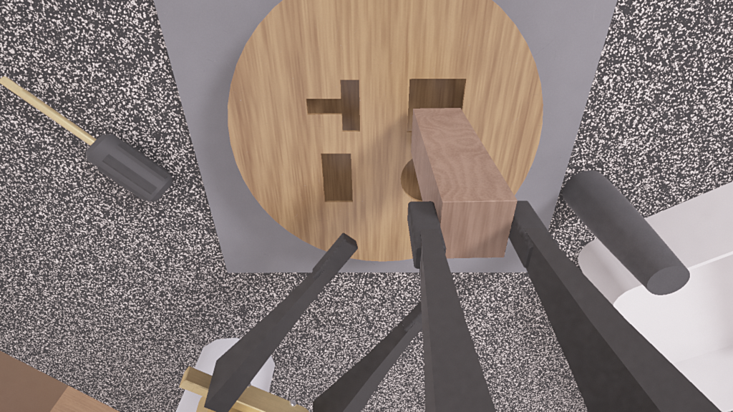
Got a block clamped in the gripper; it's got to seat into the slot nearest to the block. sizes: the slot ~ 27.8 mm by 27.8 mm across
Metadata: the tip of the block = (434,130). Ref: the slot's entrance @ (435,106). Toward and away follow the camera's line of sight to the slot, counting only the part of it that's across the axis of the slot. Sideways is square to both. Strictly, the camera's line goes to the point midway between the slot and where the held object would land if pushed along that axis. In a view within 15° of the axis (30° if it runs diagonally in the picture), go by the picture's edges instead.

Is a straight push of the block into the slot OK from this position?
No. Shift the block 0.46 cm to the right and 1.06 cm nearer to the camera. Then slide it straight in.
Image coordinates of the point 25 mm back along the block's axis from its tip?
(443,151)
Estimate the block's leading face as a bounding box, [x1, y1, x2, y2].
[410, 107, 460, 151]
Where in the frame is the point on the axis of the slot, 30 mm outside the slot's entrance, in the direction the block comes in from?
(444,128)
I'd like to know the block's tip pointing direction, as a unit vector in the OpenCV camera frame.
[-0.02, -0.55, 0.84]
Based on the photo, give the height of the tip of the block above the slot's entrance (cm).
0.33
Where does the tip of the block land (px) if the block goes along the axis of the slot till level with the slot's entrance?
(434,128)
